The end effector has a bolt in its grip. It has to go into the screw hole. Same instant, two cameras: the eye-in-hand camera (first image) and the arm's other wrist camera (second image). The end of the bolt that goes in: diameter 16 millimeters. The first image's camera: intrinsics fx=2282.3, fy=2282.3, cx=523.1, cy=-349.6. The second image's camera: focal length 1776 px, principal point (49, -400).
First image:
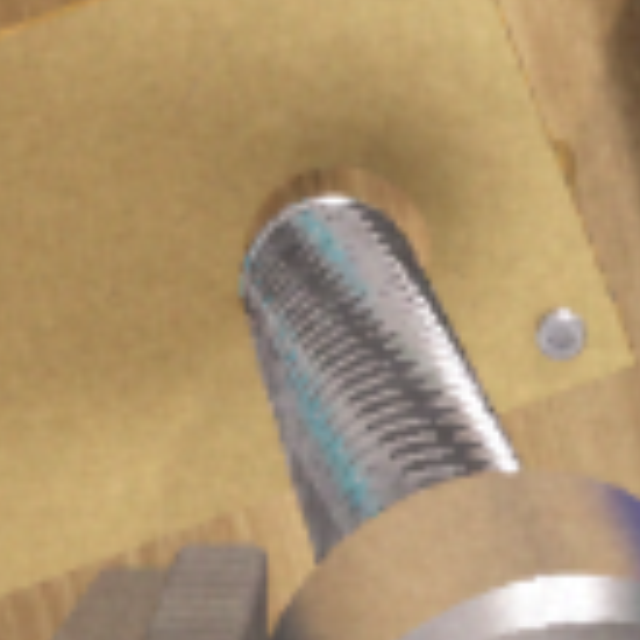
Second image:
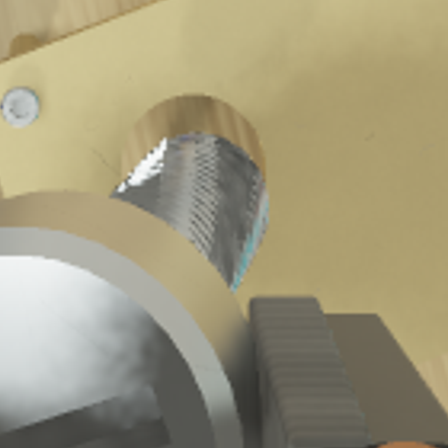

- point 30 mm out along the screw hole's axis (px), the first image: (307, 396)
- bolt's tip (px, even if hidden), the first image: (327, 277)
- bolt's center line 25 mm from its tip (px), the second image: (165, 254)
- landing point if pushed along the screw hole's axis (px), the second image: (195, 183)
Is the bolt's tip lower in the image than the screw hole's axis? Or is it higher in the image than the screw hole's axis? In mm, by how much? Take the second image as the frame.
1.7 mm lower
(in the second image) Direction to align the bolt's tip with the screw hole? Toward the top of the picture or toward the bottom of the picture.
up
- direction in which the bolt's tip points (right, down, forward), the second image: [0.23, 0.11, 0.97]
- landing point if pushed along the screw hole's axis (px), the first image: (335, 238)
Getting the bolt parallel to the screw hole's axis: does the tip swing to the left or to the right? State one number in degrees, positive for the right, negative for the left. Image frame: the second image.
-13
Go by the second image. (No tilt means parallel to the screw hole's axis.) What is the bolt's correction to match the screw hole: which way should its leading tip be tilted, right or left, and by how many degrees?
Left, 13 degrees
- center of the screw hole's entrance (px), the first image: (338, 256)
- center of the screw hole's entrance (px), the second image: (193, 168)
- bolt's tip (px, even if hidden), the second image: (202, 200)
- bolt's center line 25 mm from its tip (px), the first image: (374, 397)
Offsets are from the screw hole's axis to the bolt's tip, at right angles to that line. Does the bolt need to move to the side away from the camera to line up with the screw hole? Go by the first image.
Yes
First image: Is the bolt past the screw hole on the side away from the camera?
No
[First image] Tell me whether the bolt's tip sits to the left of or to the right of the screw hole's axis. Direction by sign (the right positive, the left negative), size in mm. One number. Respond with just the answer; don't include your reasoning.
-0.6
